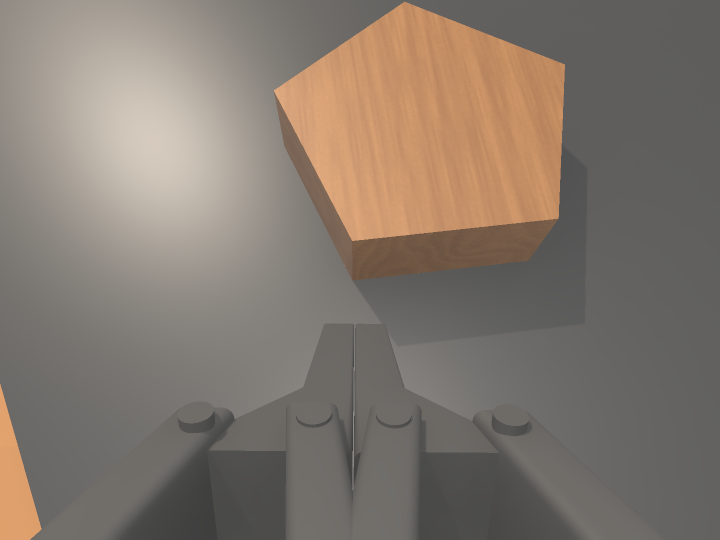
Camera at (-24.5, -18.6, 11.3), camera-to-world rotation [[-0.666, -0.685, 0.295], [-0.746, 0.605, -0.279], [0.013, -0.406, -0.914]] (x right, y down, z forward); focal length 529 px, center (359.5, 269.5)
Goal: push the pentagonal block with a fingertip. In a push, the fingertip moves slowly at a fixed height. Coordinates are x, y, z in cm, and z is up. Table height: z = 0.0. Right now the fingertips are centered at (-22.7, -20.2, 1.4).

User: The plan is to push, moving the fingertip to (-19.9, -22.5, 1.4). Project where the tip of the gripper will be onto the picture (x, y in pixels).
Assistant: (350, 201)

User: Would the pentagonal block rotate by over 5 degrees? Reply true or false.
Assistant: true

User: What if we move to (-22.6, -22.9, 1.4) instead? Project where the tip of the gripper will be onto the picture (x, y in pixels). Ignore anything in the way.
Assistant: (450, 275)
